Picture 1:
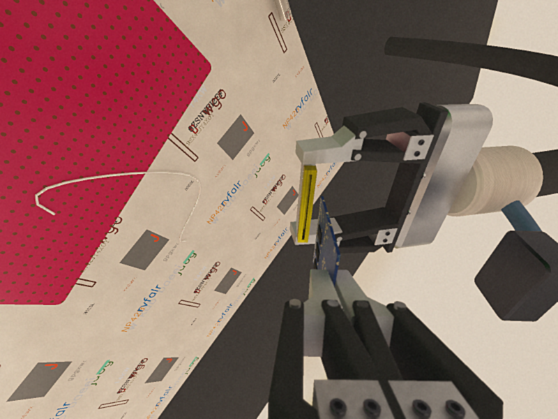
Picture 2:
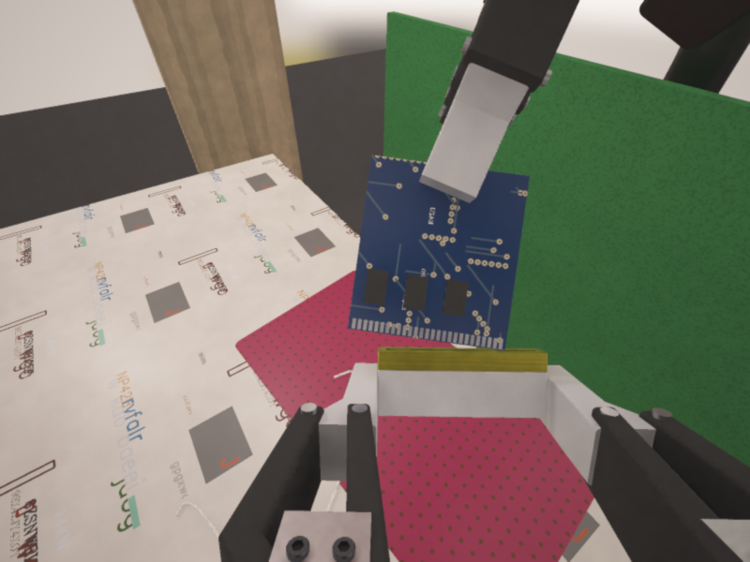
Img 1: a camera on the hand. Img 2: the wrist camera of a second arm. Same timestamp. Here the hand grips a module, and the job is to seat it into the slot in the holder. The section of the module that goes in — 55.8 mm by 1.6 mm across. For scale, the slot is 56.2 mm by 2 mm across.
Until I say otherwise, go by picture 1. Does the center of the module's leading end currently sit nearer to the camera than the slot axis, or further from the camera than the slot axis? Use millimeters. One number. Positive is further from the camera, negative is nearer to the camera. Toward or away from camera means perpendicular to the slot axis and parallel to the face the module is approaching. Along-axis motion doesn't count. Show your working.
Picture 1: leading end at [317, 231], slot at [306, 210]
Picture 2: leading end at [425, 339], slot at [460, 350]
Let g be the gap along the axis, d the offset away from picture 1's camera, and s the offset to the right in picture 1
s ≈ 5.5 mm
In picture 1 it looks 16.0 mm out along the axis: 0.6 g + 0.8 d - 0.02 s = 16.0
In picture 2 it looks 3.0 mm out along the axis: 0.98 g - 0.09 d - 0.19 s = 3.0
Solving: g = 5.6 mm, d = 15.9 mm
Answer: 15.9
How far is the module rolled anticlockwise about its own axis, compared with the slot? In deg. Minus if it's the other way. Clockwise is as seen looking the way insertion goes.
0
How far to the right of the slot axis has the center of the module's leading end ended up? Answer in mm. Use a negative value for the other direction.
5.5
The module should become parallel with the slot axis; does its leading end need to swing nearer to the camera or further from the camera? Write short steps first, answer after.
Leading end at [317, 231]
30 mm back along its center line: [323, 258]
If it were straight, that would be at [323, 262]
The difference has a component of 4.4 px nearer to the camera
At about 1.11 px/mm, that's 4.4 / 1.11 = 4.0 mm
Its rear end leans asin(4.0 / 30) = 8° that way, so its leading end points further from the camera
Answer: nearer
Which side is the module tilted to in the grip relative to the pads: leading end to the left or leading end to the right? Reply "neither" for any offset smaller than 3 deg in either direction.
neither
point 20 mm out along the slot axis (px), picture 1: [309, 228]
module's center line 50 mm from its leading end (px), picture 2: [445, 199]
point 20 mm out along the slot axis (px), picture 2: [461, 297]
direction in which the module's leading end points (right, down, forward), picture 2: [-0.14, 0.99, 0.01]
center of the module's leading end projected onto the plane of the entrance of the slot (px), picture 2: [425, 355]
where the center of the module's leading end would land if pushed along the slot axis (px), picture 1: [316, 226]
